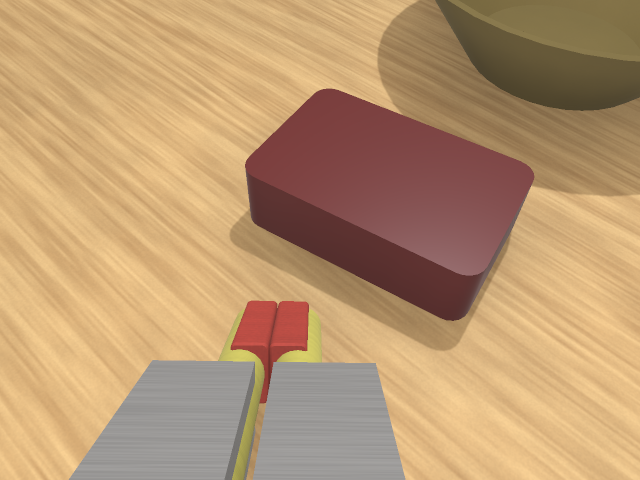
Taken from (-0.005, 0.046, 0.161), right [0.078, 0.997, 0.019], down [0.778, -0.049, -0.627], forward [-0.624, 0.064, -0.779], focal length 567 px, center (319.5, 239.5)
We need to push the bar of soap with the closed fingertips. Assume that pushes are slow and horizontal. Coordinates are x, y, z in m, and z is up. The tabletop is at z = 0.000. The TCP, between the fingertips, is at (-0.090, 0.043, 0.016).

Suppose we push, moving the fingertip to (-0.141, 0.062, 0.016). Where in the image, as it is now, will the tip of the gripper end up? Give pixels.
(326, 195)

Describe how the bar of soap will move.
It slides, and turns clockwise by about 15° (seen from above).
